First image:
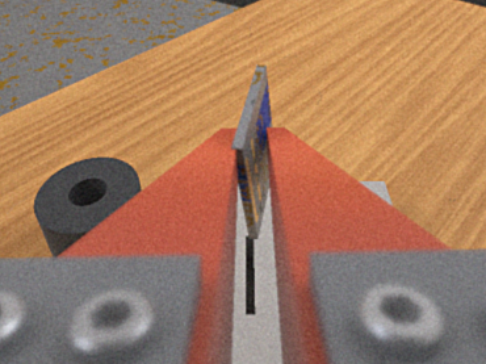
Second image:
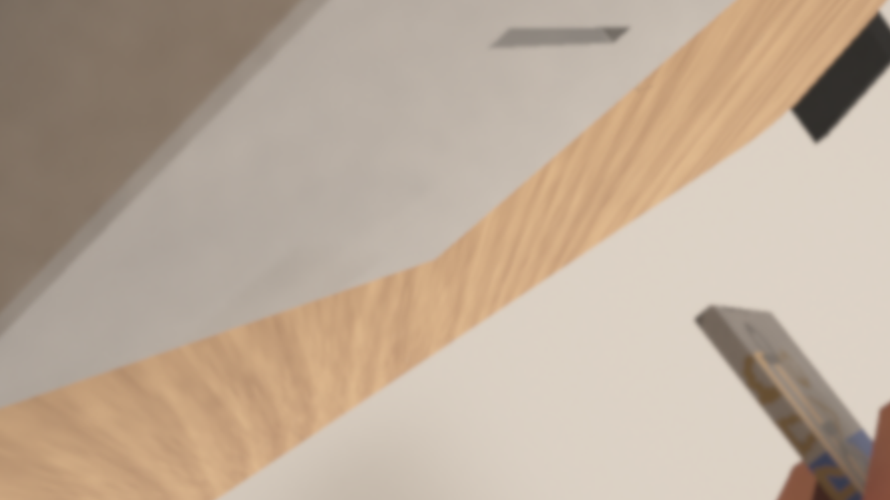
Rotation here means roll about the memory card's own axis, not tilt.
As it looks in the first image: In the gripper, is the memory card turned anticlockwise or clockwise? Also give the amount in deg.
clockwise, 13°
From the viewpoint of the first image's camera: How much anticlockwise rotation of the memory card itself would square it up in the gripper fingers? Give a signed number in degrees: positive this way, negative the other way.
13
